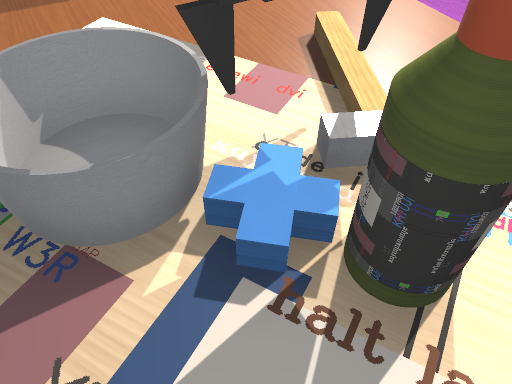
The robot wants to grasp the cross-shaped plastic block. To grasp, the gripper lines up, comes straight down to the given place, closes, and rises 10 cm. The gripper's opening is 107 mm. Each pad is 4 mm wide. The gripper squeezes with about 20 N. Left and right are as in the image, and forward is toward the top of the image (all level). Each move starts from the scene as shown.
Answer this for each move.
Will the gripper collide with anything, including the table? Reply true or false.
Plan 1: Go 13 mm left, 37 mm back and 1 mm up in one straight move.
true
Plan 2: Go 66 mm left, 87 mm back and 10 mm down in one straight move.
true
